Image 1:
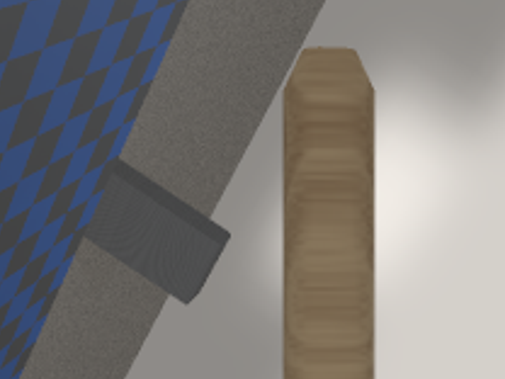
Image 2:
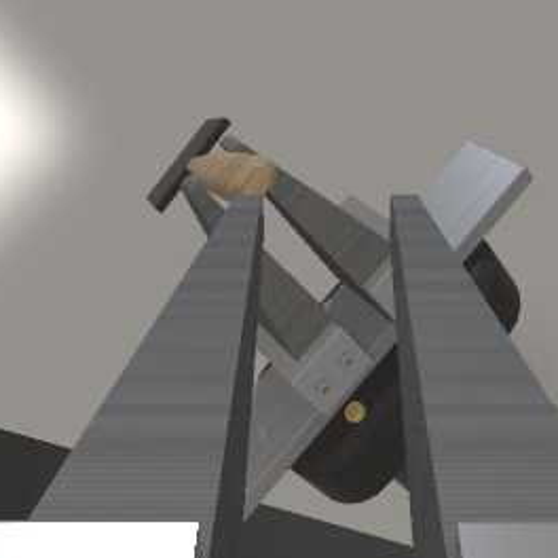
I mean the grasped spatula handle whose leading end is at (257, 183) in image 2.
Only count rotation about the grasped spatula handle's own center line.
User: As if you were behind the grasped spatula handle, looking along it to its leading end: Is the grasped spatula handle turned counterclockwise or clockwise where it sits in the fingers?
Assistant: Clockwise
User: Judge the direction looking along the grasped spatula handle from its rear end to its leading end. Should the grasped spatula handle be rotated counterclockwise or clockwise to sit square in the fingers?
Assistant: Counterclockwise
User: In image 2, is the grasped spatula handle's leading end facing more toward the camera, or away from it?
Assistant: Toward
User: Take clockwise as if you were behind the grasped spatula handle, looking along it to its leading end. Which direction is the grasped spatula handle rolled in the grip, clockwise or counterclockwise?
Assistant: Clockwise
